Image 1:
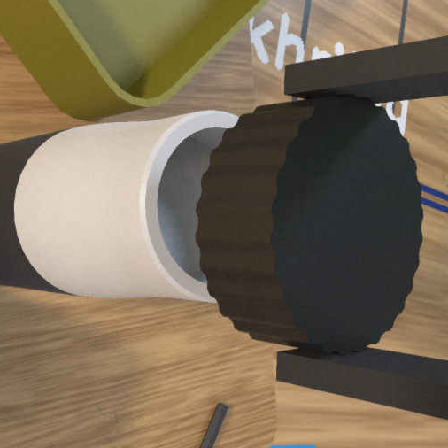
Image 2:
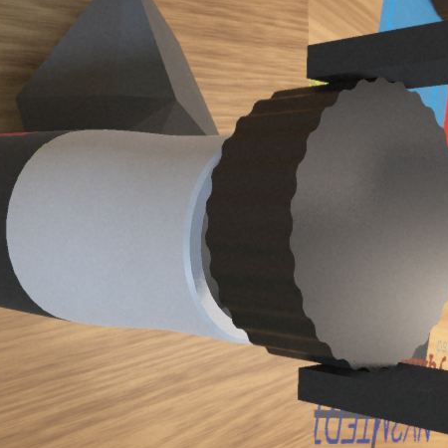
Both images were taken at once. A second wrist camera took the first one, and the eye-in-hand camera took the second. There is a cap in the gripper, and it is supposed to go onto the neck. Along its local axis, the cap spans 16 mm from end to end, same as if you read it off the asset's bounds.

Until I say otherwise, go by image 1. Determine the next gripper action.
Swing the cap's back end 4.1° towards the camera, pivoting on its leading end. Move the cap 3.6 mm up in the image and 4.0 mm towards the camera. Then guide it straight on.
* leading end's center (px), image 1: (282, 223)
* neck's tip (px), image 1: (221, 206)
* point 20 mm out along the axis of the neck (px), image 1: (296, 203)
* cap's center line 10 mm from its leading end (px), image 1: (326, 225)
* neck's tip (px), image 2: (260, 239)
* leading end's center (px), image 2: (303, 223)
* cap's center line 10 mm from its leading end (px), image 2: (352, 225)
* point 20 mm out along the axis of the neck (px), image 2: (355, 247)
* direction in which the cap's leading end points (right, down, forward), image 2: [-0.70, -0.04, 0.71]
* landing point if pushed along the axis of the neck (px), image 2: (245, 220)
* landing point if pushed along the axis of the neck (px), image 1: (237, 224)
